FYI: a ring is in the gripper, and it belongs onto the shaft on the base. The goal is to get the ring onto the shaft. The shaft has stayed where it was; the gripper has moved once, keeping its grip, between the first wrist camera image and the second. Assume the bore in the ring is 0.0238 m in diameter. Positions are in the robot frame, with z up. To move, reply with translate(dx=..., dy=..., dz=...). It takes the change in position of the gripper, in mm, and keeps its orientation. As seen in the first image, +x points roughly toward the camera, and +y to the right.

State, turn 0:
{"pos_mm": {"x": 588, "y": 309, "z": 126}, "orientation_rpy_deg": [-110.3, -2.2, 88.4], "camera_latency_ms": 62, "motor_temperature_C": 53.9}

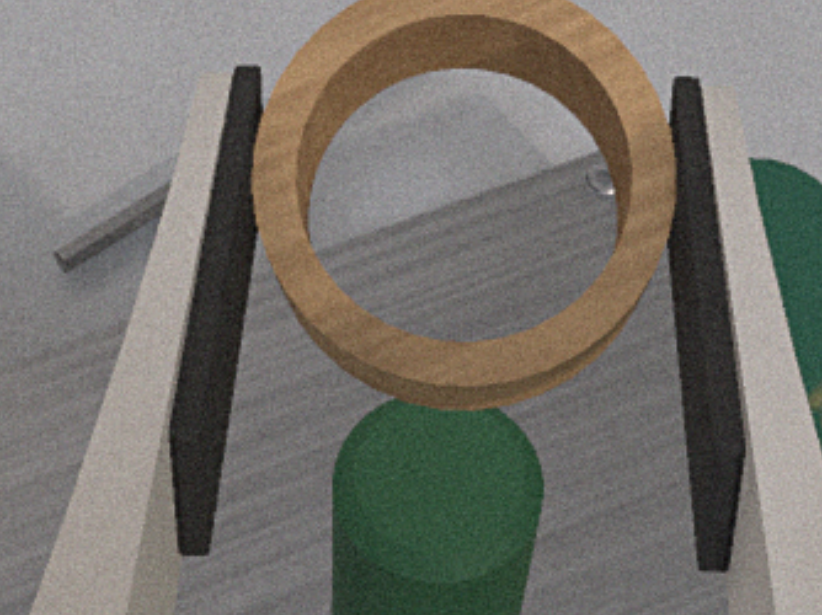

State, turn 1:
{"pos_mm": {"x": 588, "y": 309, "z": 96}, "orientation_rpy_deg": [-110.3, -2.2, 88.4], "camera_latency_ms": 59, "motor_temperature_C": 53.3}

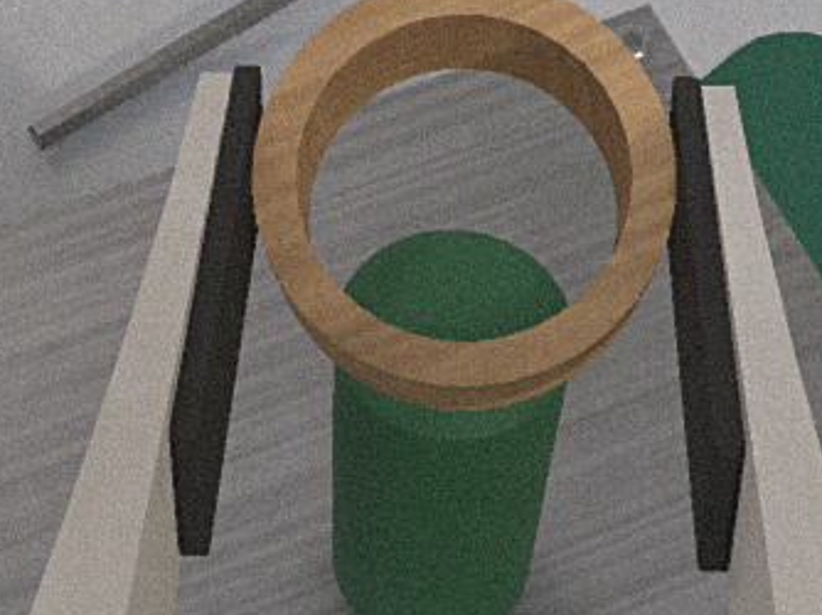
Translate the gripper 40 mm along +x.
translate(dx=40, dy=0, dz=0)
